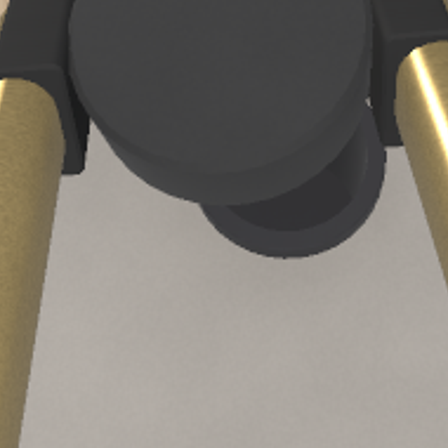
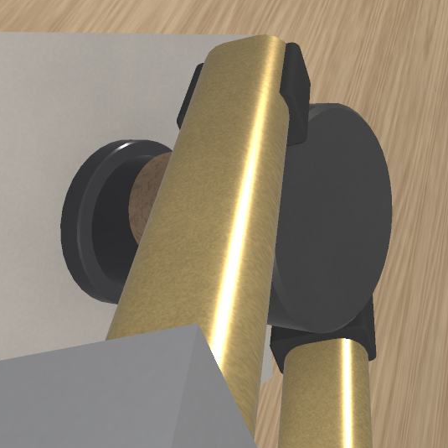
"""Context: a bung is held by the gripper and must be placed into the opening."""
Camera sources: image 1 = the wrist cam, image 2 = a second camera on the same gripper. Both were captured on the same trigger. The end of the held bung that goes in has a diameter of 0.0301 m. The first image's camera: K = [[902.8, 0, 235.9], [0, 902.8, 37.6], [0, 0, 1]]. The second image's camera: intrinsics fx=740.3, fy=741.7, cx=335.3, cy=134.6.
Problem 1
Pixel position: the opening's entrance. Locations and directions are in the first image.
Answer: [286, 151]

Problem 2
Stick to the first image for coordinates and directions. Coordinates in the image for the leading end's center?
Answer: [247, 137]

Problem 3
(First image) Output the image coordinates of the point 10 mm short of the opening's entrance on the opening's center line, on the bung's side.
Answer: [284, 131]

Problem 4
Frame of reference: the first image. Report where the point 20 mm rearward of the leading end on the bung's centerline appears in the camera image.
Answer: [235, 92]

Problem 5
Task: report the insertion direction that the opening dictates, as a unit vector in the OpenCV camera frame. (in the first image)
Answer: [0.07, 0.48, 0.87]

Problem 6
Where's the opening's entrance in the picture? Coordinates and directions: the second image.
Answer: [144, 222]

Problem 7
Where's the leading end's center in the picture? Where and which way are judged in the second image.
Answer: [170, 206]

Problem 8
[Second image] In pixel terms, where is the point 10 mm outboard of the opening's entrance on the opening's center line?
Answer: [177, 225]

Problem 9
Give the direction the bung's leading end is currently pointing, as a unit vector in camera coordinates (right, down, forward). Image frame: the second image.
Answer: [-0.84, 0.01, 0.54]

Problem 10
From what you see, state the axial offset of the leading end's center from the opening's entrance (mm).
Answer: 12.4 mm

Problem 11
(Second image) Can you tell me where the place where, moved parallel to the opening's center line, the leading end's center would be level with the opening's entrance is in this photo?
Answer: [128, 203]

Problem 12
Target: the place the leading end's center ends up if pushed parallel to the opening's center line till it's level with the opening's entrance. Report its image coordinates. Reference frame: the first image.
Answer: [251, 162]

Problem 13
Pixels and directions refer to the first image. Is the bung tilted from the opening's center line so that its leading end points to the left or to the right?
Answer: Right

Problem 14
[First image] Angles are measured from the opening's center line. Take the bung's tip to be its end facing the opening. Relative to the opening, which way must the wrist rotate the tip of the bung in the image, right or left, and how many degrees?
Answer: Left, 2.4 degrees

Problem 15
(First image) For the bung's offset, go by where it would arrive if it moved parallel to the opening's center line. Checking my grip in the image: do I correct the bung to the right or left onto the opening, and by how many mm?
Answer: Right, 6.7 mm

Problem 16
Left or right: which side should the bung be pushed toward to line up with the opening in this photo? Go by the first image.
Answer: right

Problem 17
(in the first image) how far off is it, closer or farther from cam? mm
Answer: closer, 1.4 mm

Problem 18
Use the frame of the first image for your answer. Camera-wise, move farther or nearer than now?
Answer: Farther

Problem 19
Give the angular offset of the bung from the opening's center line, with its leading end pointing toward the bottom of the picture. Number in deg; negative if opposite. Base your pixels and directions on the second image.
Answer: 0.5

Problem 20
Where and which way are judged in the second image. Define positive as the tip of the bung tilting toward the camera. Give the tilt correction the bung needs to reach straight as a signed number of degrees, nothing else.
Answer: 2.9
